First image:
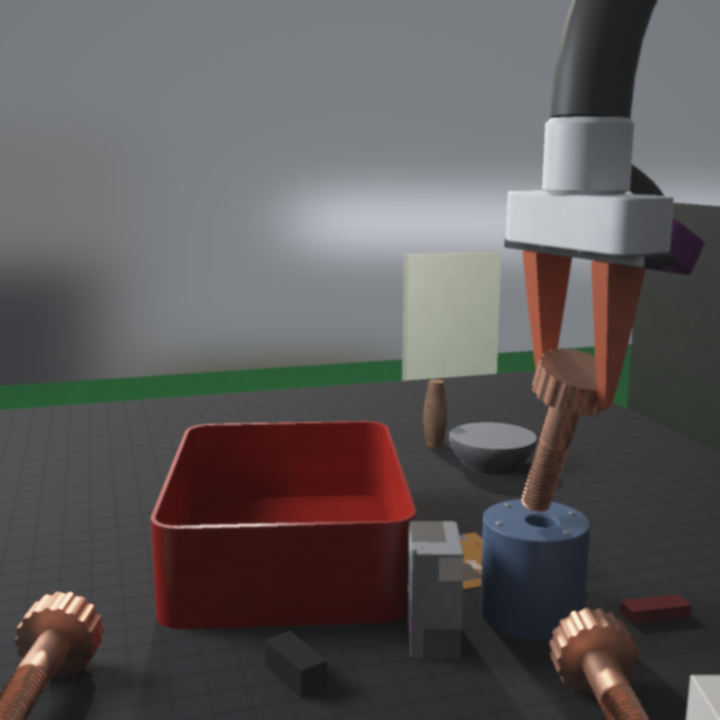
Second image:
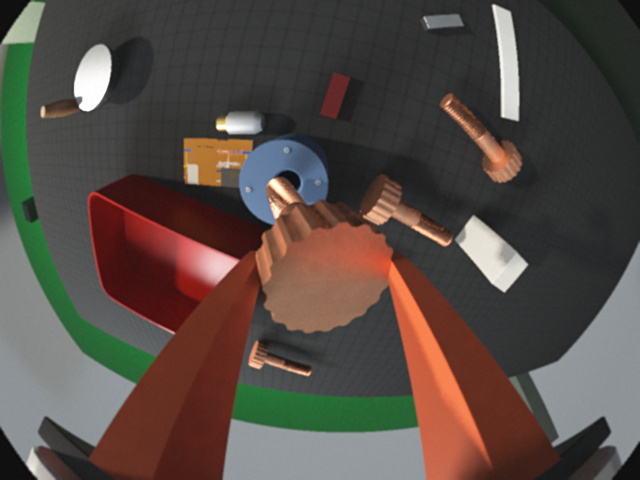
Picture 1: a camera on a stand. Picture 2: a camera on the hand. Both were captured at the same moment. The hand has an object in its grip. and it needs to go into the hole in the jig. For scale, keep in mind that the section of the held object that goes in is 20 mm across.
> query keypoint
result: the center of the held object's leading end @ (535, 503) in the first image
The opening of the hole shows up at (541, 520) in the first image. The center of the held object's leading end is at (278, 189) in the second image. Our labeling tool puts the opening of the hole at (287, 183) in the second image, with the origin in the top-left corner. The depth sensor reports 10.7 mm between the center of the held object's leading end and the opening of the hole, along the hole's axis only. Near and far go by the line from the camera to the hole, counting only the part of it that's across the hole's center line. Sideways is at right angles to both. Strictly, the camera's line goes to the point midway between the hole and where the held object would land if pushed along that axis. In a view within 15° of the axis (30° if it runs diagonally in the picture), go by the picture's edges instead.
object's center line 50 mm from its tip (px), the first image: (554, 444)
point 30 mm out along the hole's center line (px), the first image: (544, 478)
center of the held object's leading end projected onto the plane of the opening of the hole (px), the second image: (281, 185)
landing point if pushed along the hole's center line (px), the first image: (534, 518)
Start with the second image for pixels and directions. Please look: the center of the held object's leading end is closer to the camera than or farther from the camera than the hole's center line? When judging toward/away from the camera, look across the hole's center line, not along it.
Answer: farther
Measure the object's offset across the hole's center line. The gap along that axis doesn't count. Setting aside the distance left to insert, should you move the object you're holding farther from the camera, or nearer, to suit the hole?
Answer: Nearer
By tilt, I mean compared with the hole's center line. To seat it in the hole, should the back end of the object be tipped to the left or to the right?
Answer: left
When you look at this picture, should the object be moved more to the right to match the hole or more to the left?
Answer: right
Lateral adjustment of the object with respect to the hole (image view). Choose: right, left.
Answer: Right
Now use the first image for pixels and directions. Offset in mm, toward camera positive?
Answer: -2.8 mm
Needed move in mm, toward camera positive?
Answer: 2.8 mm
